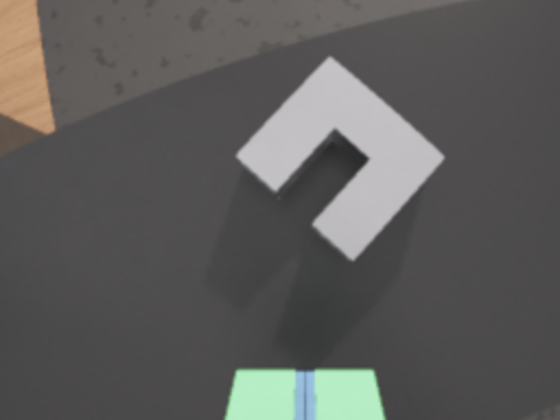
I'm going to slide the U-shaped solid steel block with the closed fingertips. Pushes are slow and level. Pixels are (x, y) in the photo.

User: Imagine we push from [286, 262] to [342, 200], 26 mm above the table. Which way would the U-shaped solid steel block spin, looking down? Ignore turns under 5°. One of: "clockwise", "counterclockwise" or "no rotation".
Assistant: counterclockwise
